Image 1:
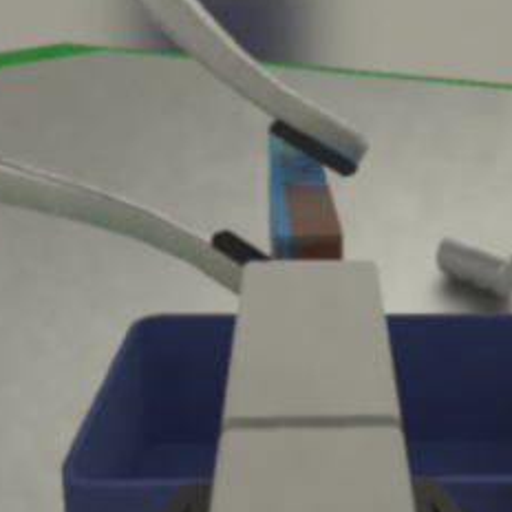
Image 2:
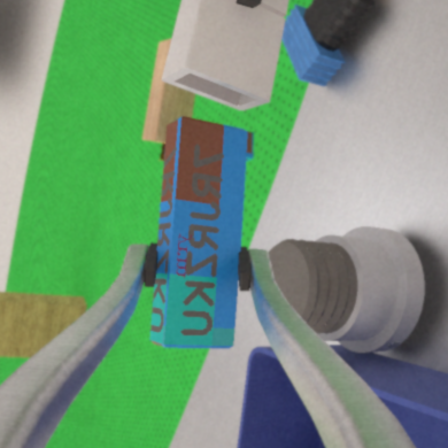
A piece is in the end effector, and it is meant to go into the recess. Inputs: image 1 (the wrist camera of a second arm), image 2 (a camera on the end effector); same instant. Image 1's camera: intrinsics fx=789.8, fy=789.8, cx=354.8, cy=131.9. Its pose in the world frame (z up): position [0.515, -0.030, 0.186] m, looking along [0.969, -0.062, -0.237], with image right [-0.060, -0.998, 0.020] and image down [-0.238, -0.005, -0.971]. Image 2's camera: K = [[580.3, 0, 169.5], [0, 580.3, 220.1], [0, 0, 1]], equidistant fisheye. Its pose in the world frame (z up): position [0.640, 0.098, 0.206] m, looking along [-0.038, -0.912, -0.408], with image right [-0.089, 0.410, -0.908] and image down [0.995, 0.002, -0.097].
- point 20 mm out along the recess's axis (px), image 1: (309, 263)
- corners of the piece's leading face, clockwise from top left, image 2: (171, 122), (183, 116), (243, 128), (229, 134)
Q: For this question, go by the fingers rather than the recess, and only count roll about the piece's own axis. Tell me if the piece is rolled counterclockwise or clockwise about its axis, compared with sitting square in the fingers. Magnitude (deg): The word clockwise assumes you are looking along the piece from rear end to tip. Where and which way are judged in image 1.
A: clockwise, 27°
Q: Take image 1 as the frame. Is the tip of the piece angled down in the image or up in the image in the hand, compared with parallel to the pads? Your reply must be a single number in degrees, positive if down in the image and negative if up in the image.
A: 2
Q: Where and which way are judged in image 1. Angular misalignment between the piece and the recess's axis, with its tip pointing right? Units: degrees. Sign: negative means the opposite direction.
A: 4
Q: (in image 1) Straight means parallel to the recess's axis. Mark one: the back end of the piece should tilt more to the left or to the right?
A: right
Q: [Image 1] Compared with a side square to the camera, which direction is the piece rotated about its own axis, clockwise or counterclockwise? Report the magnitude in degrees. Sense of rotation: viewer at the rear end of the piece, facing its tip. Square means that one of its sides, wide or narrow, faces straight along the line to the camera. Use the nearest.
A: counterclockwise, 8°
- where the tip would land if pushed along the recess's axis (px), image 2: (215, 90)
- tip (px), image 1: (310, 305)
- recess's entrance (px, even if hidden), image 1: (309, 353)
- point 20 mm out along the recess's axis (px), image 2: (199, 164)
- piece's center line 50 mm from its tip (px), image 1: (291, 183)
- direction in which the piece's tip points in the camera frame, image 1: [0.13, 0.25, -0.96]
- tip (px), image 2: (207, 125)
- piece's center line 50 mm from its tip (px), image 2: (193, 324)
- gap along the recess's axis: 9.7 mm
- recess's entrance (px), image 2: (215, 90)
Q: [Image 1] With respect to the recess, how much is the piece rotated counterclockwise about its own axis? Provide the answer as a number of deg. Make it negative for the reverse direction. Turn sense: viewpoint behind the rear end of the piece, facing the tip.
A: 0
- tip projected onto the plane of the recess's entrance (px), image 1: (310, 353)
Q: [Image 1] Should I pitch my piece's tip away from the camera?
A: Yes.
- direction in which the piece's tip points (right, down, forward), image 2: [0.08, -0.99, 0.11]
